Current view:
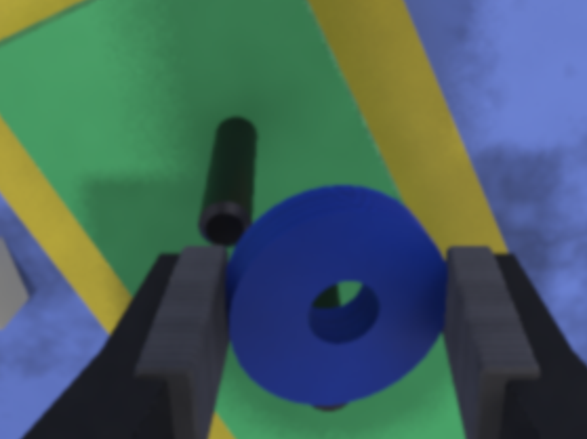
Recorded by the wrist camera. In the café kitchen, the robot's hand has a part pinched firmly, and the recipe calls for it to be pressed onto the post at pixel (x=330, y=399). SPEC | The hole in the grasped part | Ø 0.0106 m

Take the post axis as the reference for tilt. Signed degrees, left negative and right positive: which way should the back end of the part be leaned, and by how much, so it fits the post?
-9°
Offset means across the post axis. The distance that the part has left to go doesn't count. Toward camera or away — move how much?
33.7 mm away from the camera.
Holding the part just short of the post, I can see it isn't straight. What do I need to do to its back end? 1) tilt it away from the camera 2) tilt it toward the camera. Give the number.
1
